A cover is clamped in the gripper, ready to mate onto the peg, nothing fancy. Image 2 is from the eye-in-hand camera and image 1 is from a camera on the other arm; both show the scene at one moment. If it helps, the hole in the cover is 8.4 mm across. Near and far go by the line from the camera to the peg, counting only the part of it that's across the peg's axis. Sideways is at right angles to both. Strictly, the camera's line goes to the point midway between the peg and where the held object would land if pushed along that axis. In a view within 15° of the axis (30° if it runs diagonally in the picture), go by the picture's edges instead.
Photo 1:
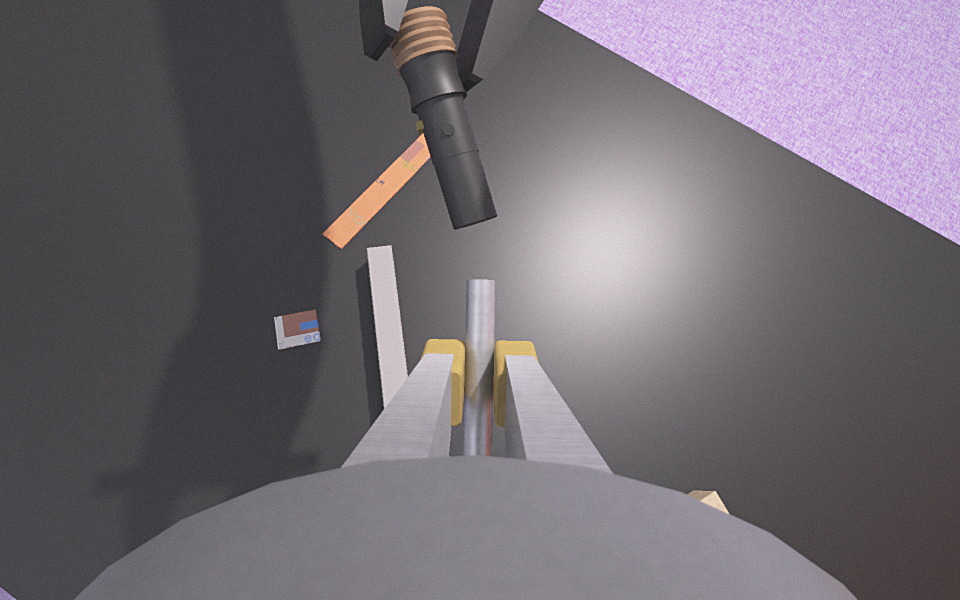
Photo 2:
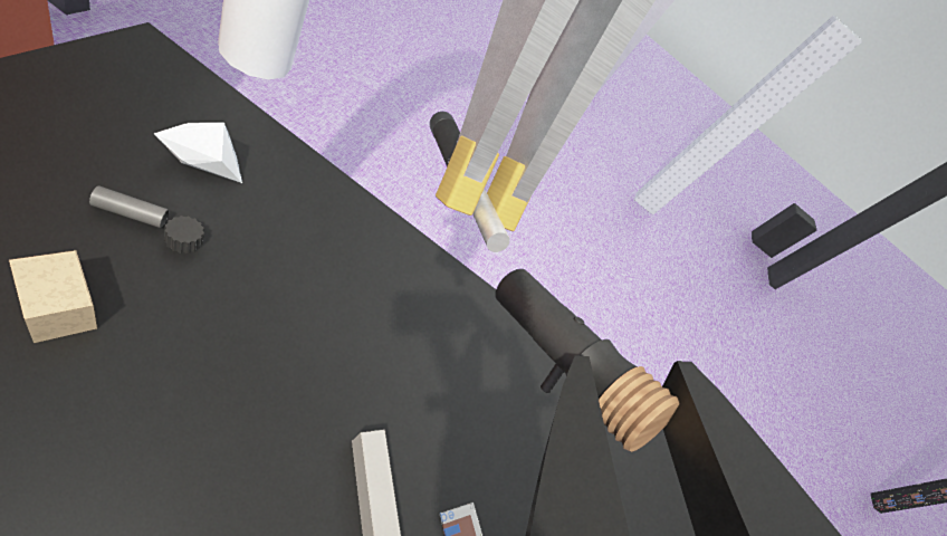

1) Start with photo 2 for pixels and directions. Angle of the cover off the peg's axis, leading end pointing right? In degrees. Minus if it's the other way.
-17
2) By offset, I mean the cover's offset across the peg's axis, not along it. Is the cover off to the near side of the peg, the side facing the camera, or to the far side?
far
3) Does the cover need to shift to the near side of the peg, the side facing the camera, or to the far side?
near
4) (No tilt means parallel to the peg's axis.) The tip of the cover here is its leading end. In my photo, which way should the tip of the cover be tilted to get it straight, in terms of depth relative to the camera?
Away from the camera
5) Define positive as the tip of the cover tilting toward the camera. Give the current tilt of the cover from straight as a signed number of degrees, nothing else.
10
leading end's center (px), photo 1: (475, 223)
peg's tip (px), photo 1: (481, 280)
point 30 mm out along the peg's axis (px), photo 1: (483, 169)
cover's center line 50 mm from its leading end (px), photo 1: (420, 41)
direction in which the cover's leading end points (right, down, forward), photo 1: [0.29, 0.95, 0.10]
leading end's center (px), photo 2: (511, 285)
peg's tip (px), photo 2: (498, 242)
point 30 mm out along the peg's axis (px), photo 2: (528, 307)
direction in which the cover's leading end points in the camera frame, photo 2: [-0.55, -0.58, 0.60]
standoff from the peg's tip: 15.9 mm
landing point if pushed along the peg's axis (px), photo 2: (496, 253)
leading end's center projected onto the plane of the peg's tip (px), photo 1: (474, 281)
